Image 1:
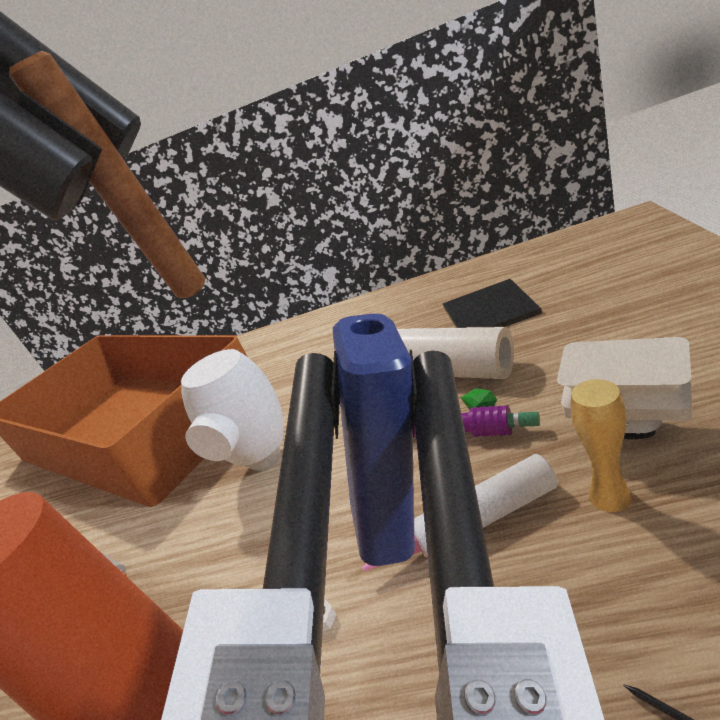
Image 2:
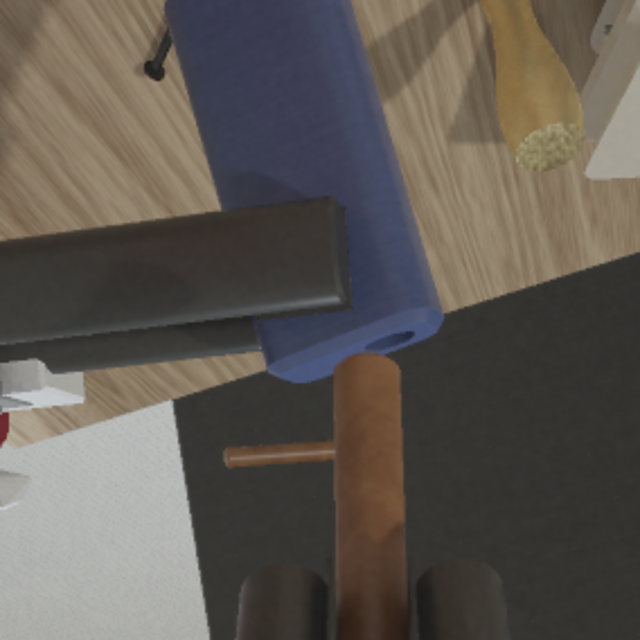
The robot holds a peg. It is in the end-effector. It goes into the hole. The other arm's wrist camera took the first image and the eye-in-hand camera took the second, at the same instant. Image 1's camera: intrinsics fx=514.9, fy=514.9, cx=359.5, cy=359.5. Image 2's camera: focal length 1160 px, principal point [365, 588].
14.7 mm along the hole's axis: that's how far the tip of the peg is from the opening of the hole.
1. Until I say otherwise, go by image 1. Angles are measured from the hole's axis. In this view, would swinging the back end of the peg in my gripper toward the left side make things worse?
Yes

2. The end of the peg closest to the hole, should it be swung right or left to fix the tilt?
It should be swung left.

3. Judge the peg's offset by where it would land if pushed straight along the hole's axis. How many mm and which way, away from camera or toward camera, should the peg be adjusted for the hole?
10.8 mm toward the camera.

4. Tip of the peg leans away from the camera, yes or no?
Yes

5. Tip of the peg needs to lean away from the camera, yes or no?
No
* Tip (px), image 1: [192, 289]
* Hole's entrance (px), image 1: [367, 326]
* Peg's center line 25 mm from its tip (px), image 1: [138, 215]
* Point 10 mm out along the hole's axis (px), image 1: [365, 295]
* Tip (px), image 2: [366, 365]
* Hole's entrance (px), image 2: [390, 342]
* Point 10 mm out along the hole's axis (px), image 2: [404, 391]
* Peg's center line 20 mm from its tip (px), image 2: [369, 488]
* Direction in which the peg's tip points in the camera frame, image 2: [-0.02, -0.95, 0.31]
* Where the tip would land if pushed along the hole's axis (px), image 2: [339, 272]
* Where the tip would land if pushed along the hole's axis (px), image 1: [203, 334]

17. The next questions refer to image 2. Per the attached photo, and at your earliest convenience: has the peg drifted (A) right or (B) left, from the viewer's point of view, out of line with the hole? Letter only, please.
B

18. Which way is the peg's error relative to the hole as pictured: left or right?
Left
